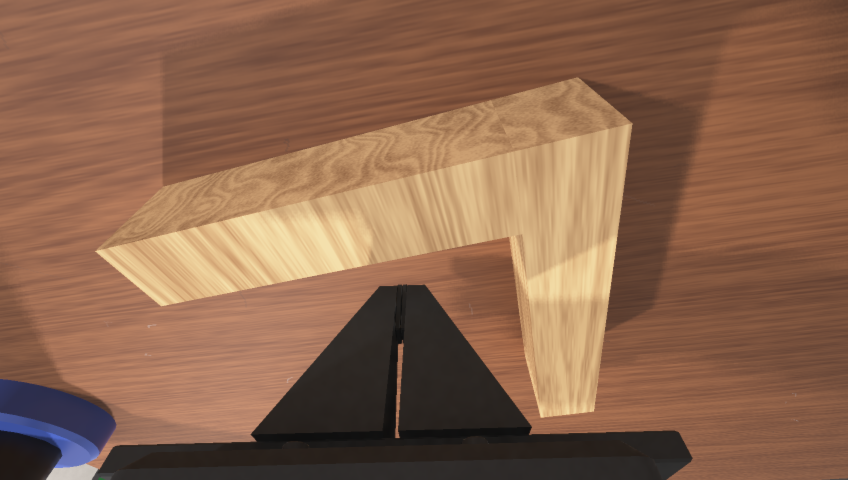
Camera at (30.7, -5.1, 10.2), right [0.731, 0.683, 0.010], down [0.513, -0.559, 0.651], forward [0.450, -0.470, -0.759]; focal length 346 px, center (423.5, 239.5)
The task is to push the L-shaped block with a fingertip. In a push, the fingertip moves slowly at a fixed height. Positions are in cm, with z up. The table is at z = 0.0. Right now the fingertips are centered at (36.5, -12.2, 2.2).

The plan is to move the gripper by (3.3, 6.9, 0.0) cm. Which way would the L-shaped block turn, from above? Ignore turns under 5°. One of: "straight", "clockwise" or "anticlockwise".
straight

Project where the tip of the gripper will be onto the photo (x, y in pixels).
(639, 227)

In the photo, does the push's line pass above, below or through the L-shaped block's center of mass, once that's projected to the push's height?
Through it

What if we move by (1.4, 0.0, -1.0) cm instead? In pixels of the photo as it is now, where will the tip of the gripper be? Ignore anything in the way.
(431, 287)

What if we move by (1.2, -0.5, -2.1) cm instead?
(418, 271)
